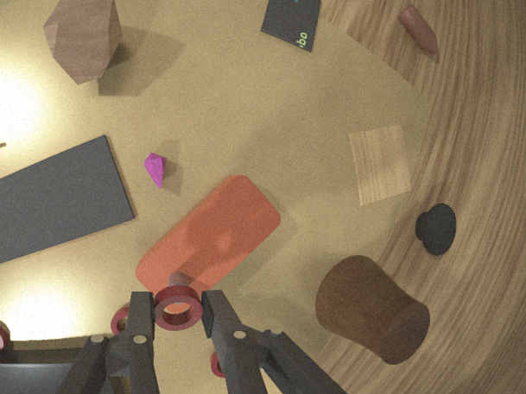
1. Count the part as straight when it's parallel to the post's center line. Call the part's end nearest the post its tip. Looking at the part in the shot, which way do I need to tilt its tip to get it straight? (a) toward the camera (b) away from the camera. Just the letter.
b
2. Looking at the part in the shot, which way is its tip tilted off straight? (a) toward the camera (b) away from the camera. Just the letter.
a
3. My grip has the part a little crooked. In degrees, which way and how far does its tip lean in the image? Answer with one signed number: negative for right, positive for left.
5.6°
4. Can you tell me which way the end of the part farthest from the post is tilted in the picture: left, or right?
Right
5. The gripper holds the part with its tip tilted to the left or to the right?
The tip is tilted to the left.
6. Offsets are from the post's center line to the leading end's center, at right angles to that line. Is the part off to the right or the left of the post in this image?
The left
